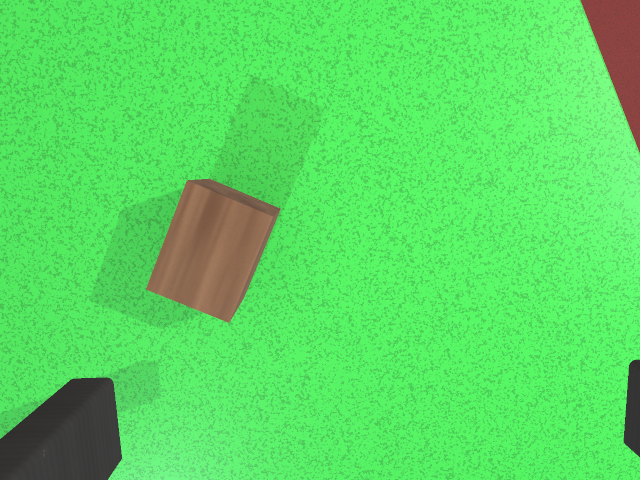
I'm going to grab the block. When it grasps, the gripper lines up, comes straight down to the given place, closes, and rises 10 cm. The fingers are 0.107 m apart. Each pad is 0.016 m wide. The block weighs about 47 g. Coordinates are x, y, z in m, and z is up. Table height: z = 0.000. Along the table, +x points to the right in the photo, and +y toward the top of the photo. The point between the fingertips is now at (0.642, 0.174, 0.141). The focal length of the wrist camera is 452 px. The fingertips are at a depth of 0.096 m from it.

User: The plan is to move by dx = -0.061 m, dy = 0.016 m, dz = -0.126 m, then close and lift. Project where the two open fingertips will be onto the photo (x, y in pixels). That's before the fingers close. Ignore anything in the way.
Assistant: (104, 245) and (326, 238)

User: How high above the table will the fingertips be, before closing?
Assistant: 0.015 m

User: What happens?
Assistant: It's held firmly, and lifts cleanly.

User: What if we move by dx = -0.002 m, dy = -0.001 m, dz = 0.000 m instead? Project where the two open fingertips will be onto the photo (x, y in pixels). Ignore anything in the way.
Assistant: (111, 424) and (616, 407)

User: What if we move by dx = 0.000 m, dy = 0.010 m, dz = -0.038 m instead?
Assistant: (174, 316) and (540, 303)
